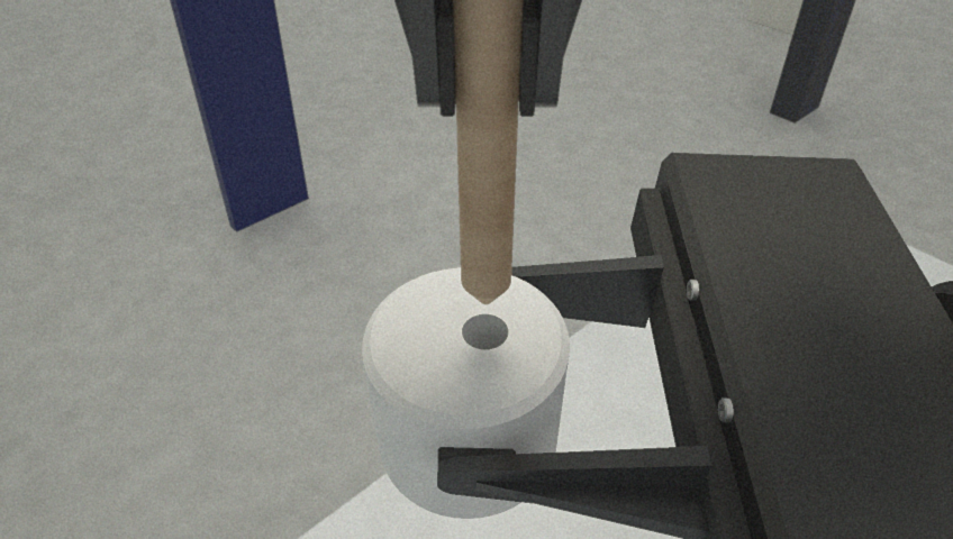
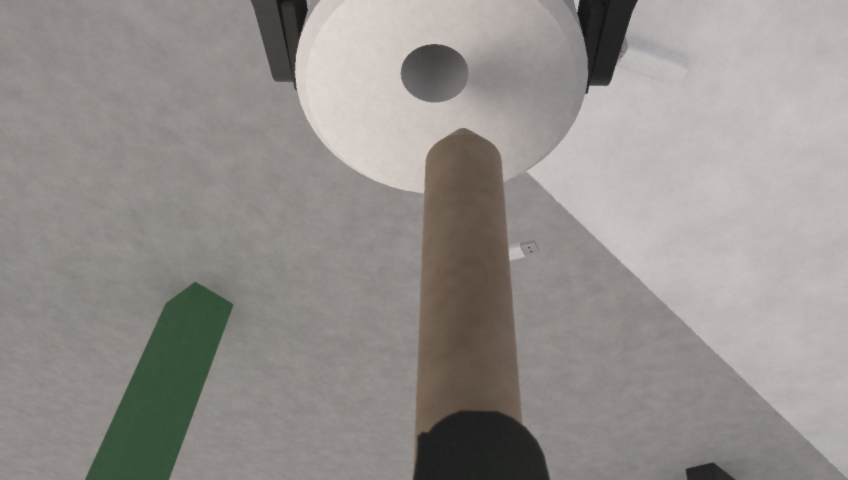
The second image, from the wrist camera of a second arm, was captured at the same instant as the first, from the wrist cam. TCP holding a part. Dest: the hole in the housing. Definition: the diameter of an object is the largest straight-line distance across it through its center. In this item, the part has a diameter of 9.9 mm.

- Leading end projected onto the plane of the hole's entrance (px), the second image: [461, 74]
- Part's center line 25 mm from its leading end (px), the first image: [486, 205]
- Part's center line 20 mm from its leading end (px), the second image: [465, 244]
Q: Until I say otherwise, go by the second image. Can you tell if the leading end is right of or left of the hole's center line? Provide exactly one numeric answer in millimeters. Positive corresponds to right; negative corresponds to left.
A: 4.1
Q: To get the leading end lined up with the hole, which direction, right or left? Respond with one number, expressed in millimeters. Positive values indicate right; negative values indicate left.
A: -4.1
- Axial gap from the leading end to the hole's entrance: 14.4 mm
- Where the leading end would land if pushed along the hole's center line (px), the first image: [485, 345]
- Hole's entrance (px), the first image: [485, 331]
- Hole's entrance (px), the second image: [434, 74]
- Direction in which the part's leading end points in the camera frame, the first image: [0.00, 0.71, 0.71]
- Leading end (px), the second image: [462, 134]
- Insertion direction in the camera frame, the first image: [0.00, 0.71, 0.71]
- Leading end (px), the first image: [486, 300]
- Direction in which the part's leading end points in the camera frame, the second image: [0.03, -0.74, 0.67]
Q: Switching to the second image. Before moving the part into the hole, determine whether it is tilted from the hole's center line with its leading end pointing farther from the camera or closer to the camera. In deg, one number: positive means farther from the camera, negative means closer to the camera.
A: 0
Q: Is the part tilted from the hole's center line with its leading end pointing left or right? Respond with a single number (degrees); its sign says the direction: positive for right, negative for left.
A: 0
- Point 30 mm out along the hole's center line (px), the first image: [485, 229]
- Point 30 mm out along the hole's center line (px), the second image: [430, 217]
